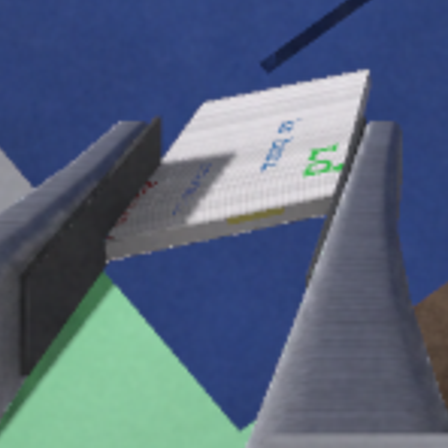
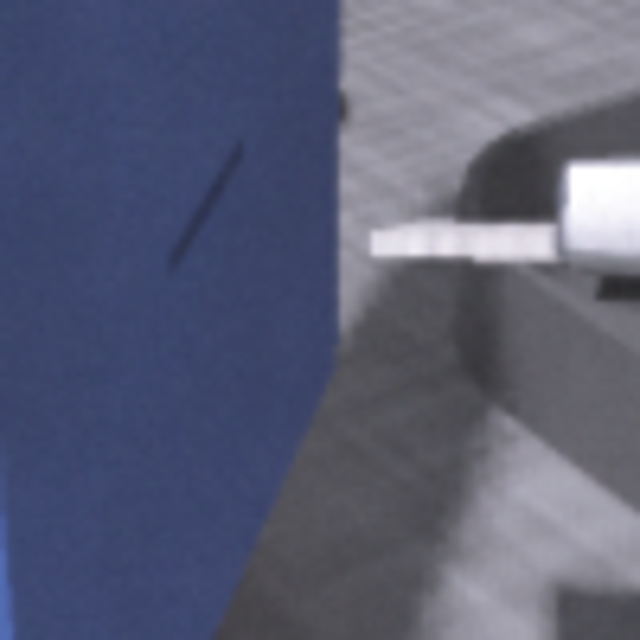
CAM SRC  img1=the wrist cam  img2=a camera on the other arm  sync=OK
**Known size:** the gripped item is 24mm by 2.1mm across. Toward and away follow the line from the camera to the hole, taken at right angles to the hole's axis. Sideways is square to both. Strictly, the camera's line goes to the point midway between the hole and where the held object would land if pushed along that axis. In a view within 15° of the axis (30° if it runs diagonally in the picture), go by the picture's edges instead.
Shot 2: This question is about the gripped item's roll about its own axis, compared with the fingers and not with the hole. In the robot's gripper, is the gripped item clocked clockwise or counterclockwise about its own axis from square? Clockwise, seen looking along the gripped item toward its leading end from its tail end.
Counterclockwise

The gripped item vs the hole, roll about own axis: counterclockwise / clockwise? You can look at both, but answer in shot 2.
Clockwise

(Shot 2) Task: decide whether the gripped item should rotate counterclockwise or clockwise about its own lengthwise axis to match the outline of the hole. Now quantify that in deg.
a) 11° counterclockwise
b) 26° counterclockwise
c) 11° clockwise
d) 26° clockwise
b

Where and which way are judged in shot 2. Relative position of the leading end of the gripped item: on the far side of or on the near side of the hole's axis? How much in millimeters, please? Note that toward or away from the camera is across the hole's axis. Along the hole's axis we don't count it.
1.9 mm to the near side

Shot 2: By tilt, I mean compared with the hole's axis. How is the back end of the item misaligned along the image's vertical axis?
Tilted up
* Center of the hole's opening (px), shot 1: (321, 26)
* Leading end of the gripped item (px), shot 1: (288, 92)
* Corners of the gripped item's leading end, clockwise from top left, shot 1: (204, 102), (368, 68), (371, 83), (206, 116)
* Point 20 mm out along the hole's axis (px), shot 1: (298, 91)
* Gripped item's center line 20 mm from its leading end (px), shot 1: (252, 165)
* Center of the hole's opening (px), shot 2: (208, 204)
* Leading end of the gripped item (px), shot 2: (393, 238)
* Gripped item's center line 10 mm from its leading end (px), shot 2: (502, 239)
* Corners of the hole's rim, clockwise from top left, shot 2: (242, 135), (242, 157), (170, 278), (169, 254)
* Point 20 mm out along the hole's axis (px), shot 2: (417, 231)
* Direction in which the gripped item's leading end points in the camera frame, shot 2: [-0.99, -0.03, 0.14]
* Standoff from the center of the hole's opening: 18.2 mm
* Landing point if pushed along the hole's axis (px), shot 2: (201, 213)
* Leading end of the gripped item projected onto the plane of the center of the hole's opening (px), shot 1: (310, 33)
